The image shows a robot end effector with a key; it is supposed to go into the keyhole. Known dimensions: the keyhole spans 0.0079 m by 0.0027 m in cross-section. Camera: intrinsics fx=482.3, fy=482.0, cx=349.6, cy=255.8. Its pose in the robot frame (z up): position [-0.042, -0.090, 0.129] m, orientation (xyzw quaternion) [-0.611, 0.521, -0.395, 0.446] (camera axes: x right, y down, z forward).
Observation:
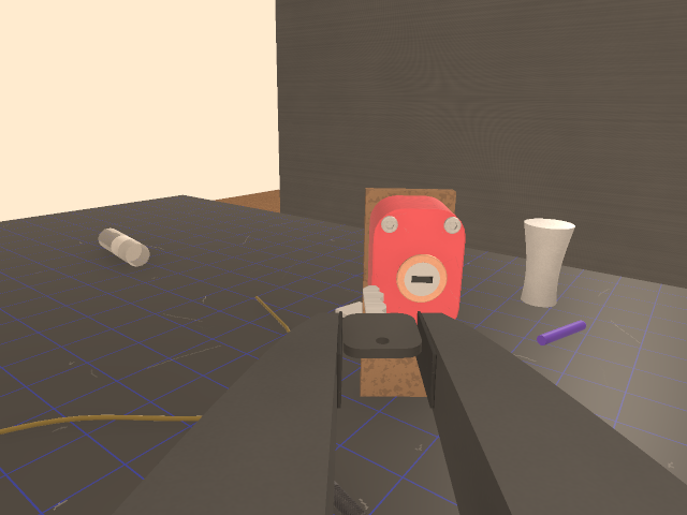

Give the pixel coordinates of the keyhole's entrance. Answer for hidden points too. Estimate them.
(422, 279)
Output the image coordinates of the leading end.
(372, 287)
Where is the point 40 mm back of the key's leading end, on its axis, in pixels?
(381, 340)
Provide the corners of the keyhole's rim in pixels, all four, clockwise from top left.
(411, 275), (432, 276), (432, 283), (411, 282)
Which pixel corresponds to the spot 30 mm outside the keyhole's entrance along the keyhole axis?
(436, 312)
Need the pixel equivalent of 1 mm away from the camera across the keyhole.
2.5
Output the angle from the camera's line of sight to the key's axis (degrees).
23°
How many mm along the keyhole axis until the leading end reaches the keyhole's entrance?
0.2 mm
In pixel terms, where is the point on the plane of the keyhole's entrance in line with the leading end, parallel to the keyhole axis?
(372, 287)
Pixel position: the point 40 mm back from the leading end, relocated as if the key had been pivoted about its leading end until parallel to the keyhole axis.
(379, 336)
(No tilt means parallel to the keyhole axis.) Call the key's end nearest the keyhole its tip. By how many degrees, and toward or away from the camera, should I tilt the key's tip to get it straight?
2 degrees, away from the camera.
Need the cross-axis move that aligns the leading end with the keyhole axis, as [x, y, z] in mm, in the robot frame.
[2.8, -18.1, 3.4]
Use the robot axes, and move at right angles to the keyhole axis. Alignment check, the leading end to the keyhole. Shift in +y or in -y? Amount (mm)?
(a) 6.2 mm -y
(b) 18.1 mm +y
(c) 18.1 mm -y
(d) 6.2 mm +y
c
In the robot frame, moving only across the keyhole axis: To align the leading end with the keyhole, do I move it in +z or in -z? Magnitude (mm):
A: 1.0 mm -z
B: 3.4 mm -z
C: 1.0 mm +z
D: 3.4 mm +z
D
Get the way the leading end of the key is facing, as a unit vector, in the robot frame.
[0.99, 0.17, 0.03]
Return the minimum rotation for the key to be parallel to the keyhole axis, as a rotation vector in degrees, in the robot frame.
[0, 2, -1]
